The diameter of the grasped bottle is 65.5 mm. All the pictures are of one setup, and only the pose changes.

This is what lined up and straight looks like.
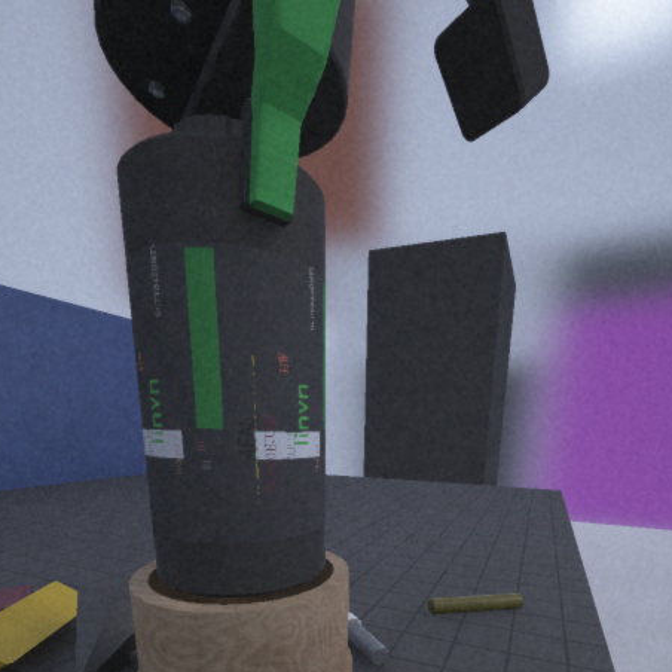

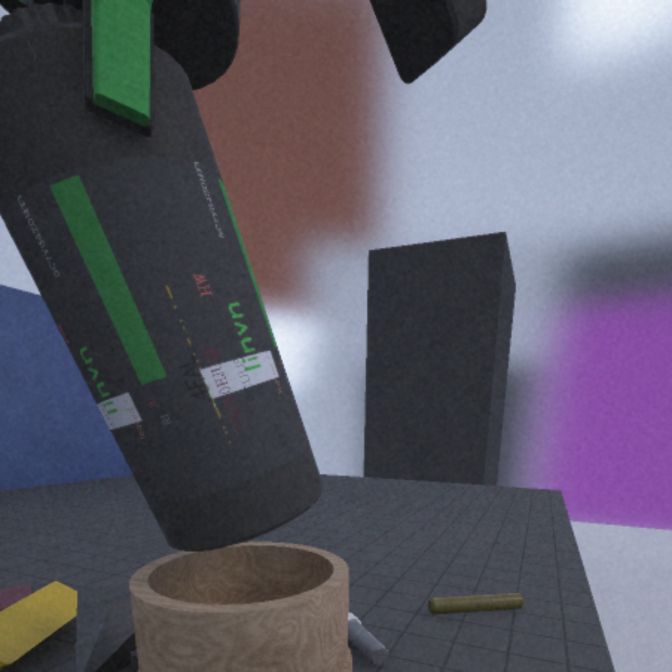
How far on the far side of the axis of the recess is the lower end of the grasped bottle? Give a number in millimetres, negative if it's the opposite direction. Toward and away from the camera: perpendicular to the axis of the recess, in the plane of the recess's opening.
5.2

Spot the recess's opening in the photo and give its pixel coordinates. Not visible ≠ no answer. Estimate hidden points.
(245,569)

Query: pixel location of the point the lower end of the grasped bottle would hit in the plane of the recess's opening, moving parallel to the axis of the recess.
(251,564)

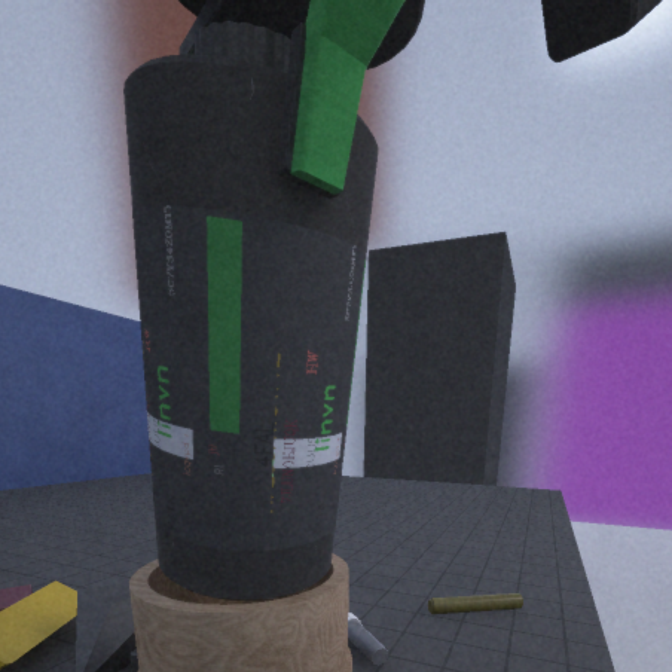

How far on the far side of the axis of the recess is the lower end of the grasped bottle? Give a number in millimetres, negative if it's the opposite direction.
-5.1

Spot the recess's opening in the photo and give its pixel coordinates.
(245,569)

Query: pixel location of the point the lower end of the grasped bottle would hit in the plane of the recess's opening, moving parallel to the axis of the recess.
(249,573)

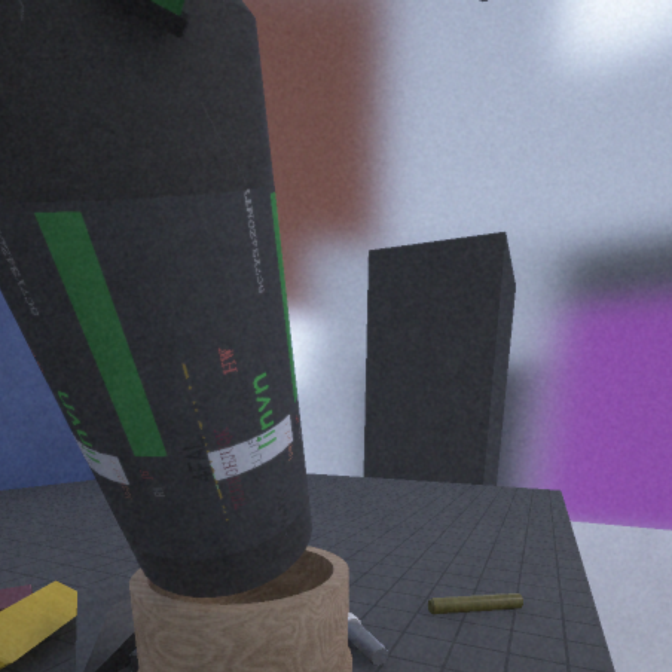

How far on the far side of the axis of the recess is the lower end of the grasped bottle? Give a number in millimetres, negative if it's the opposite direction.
-3.8

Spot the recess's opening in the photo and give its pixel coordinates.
(245,569)

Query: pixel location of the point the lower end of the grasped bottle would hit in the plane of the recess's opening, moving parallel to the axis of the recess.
(230,573)

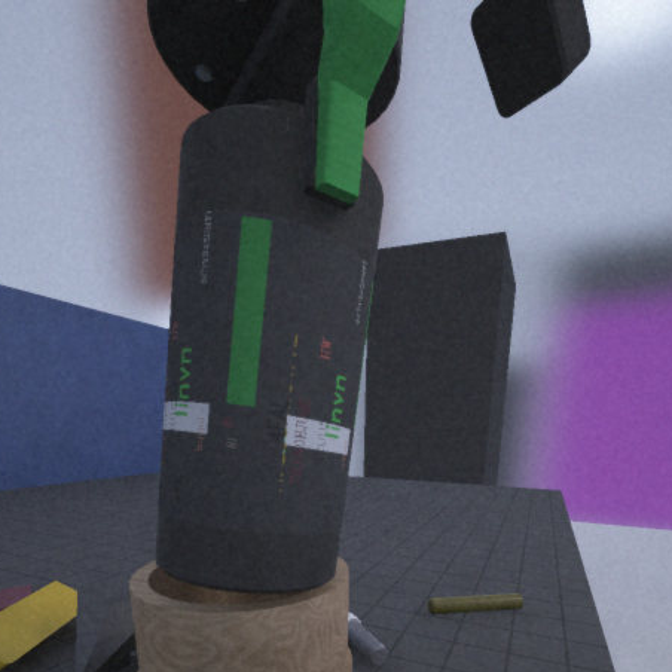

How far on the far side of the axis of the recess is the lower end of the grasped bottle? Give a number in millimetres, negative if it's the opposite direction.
-13.2

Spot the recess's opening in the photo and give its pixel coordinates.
(245,569)

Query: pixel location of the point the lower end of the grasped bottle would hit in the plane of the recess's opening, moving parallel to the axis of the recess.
(250,579)

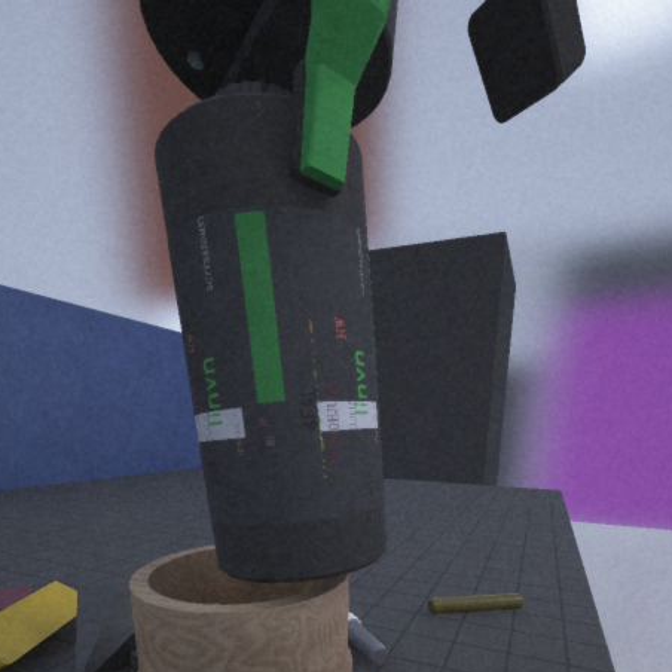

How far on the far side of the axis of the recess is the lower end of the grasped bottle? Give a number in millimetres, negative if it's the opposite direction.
-10.4

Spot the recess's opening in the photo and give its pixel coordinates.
(245,569)

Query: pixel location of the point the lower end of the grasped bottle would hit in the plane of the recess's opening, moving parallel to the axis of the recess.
(305,575)

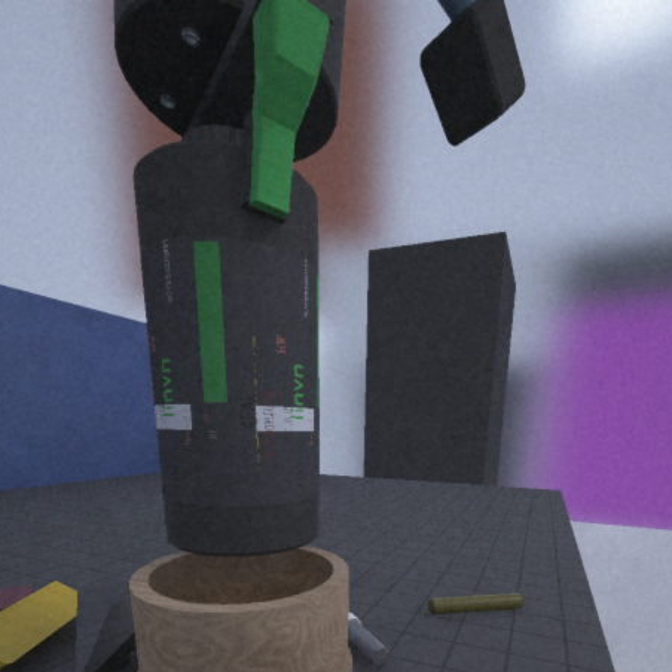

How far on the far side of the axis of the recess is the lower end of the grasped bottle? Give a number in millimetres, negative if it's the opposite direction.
19.9

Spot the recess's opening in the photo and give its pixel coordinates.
(245,569)

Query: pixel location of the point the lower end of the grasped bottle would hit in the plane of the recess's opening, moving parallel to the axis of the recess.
(247,555)

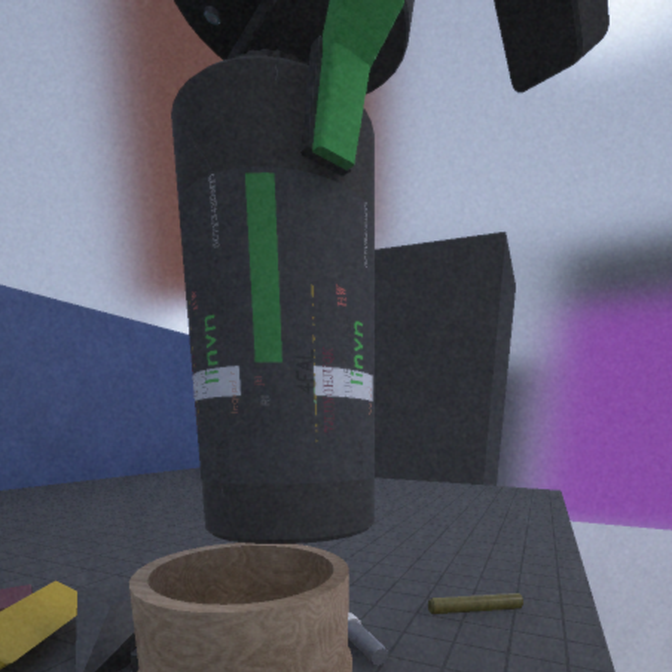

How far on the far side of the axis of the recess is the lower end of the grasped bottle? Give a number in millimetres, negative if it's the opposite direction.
-5.0

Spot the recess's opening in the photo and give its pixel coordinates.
(245,569)

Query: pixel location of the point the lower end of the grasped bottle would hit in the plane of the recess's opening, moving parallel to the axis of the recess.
(293,570)
